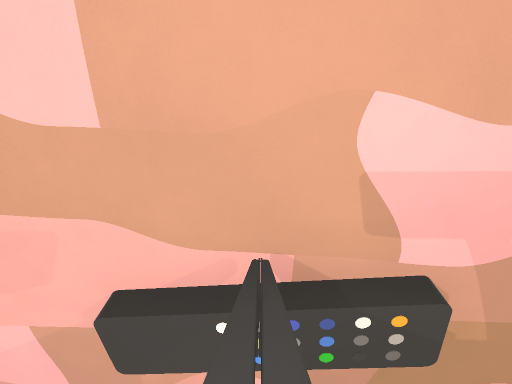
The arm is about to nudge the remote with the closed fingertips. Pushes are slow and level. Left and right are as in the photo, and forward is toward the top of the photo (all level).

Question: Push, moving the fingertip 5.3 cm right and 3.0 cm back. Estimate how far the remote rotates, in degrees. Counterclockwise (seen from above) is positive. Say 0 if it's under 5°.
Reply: -10

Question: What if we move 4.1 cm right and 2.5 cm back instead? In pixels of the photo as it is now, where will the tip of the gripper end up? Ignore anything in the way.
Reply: (347, 308)

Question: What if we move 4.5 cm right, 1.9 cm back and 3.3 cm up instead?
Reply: (386, 374)

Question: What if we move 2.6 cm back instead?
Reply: (260, 308)
